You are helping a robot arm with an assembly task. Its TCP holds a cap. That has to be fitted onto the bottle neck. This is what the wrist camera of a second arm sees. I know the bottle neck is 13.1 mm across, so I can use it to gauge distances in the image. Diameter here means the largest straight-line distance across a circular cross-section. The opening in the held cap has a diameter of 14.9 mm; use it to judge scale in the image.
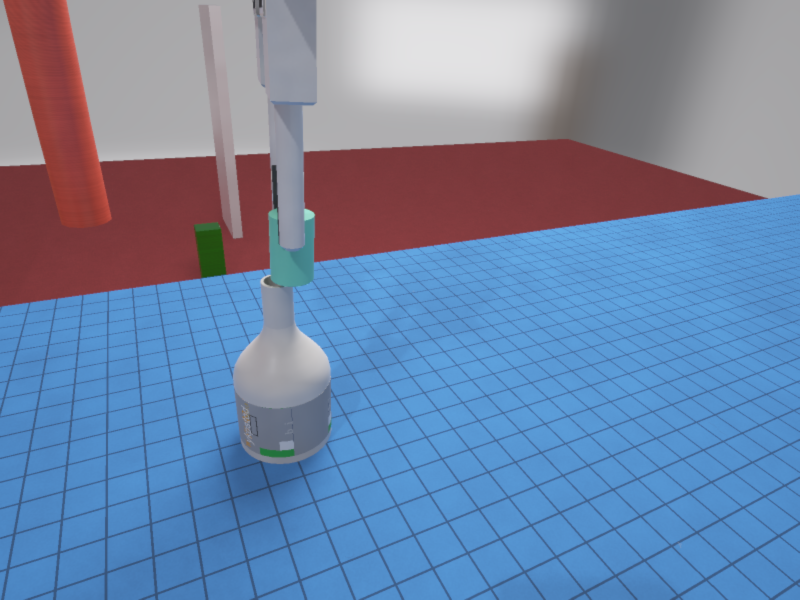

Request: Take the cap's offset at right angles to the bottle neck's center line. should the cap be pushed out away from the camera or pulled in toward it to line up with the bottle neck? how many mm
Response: pushed out away from the camera, 2.5 mm
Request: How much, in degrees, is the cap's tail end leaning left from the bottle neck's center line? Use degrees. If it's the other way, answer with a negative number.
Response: -2
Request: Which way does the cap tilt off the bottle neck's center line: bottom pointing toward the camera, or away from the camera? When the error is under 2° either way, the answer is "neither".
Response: neither
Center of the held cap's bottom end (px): (292, 277)
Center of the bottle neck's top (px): (276, 280)
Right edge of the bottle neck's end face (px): (292, 279)
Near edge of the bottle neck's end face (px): (276, 287)
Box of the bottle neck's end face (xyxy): [260, 273, 292, 287]
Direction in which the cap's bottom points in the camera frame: [-0.09, 0.89, 0.45]
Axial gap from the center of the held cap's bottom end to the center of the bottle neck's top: 2.0 mm
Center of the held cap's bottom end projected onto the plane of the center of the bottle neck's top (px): (292, 282)
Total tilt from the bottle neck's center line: 2°
